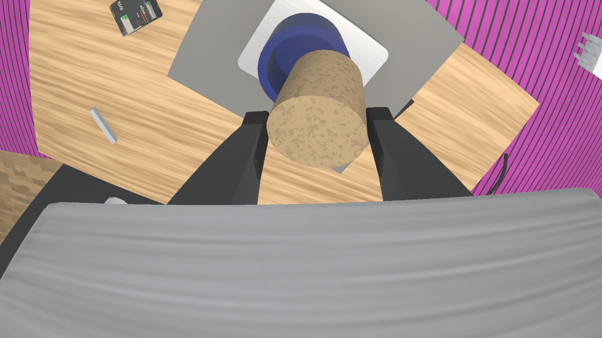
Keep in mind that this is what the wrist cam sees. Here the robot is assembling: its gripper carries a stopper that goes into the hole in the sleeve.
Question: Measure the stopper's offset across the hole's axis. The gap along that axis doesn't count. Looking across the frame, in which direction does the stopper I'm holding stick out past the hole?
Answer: To the right.
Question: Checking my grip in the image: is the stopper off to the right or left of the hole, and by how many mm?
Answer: Right, 8 mm
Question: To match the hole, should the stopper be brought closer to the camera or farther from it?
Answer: Closer
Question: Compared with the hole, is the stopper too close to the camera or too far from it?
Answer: Too far
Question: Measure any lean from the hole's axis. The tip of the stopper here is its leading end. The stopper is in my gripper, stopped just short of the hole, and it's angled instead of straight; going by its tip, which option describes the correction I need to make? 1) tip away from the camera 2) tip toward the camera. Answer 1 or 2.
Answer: 1
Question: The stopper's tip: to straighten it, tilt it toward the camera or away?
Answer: Away, by 14°.
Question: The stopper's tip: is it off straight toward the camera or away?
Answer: Toward, by 14°.
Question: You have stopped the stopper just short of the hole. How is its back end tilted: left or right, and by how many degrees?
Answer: Left, 9°
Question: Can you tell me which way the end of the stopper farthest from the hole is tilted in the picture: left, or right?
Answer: Left
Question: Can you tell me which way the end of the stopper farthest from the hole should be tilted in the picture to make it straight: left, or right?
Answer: Right
